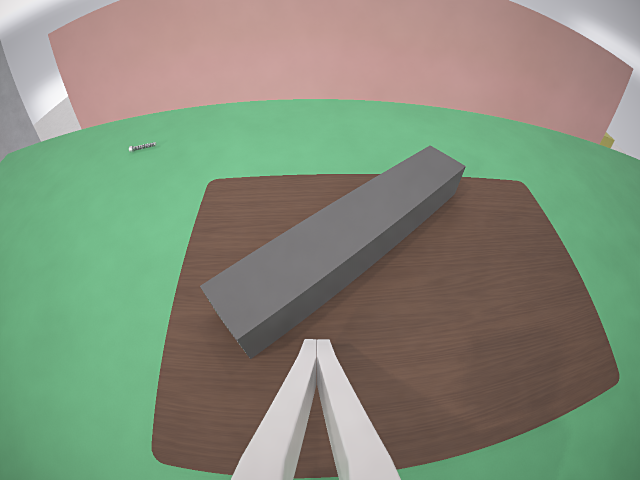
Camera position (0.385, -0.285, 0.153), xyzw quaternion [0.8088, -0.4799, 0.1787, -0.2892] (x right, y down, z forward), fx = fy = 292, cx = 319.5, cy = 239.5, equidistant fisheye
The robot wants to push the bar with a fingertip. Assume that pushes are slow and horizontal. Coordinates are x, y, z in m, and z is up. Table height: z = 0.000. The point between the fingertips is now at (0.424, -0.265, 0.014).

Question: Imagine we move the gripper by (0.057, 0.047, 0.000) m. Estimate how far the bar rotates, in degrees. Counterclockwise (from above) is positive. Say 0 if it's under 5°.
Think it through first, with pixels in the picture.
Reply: The push goes from (316, 353) to (295, 239).
In the picture, it goes mostly up.
The center of mass is at (363, 227).
The push's line passes left of the center of mass.
Pushing up, left of the center of mass, turns it clockwise.
Answer: -23

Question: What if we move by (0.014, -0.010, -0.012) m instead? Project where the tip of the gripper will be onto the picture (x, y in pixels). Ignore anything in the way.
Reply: (345, 345)

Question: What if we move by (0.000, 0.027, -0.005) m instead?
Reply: (271, 332)

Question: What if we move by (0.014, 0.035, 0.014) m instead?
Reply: (268, 287)
